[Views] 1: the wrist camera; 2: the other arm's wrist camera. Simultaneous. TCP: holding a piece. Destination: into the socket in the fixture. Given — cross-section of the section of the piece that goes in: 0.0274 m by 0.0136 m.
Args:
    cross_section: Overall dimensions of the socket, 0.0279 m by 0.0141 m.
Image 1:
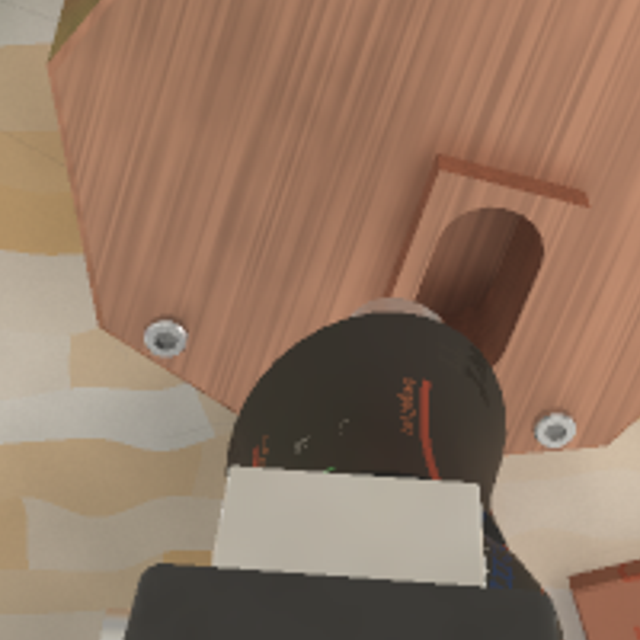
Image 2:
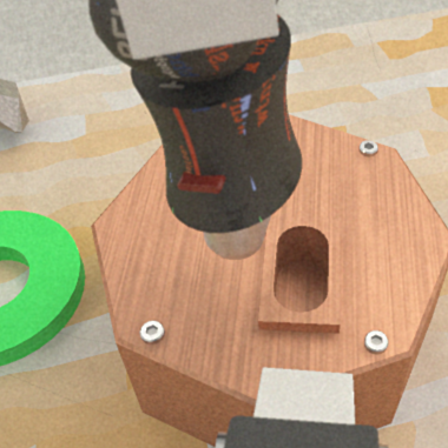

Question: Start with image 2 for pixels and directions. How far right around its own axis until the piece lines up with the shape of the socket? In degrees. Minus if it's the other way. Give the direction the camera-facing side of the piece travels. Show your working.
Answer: Across its tip, its midline runs from (220, 220) to (268, 225)
Matched to the socket, that would run from (219, 223) to (268, 222)
So it's rolled about 9° left
So: 9
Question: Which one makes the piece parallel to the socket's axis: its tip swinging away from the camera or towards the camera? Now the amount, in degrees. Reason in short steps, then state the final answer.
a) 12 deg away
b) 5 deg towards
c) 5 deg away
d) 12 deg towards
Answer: If it were straight, the piece would be seen about 40° from end-on
It's seen about 45° from end-on
Its back end leans 45 - 40 = 5° away from the camera, so its tip points towards the camera
So: c
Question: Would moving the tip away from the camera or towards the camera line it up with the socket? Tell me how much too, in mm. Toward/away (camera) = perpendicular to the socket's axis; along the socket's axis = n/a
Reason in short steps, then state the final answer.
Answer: Image 2: tip at (244, 222), socket at (301, 266)
Image 1: tip at (369, 379), socket at (471, 296)
Let g be the gap along the axis, d the offset away from image 2's camera, and s the offset to the right in image 2
s ≈ -14.1 mm
In image 2 it looks 9.9 mm out along the axis: 0.58 g + 0.81 d + 0.06 s = 9.9
In image 1 it looks 8.0 mm out along the axis: 0.57 g - 0.77 d + 0.3 s = 8.0
Solving: g = 20.0 mm, d = -1.1 mm
So: Away, 1.1 mm
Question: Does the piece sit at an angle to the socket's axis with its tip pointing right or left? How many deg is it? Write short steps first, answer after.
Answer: Tip at (244, 222)
30 mm back along its center line: (225, 121)
If it were straight, that would be at (237, 129)
The difference has a component of 12.7 px left
At about 4.91 px/mm, that's 12.7 / 4.91 = 2.6 mm
Its back end leans asin(2.6 / 30) = 5° that way, so its tip points right
So: Right, 5 deg
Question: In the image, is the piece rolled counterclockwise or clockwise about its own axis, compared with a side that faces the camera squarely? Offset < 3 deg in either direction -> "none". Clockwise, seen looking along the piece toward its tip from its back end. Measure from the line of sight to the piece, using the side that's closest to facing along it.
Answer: Clockwise
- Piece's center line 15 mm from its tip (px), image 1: (365, 448)
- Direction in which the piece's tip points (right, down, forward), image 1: [0.05, -0.39, 0.92]
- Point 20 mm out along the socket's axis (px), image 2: (303, 217)
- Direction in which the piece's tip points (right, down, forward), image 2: [0.07, 0.71, 0.70]
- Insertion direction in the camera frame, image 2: [-0.02, 0.65, 0.76]
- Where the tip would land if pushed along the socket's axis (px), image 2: (247, 271)
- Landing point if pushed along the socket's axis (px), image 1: (364, 286)
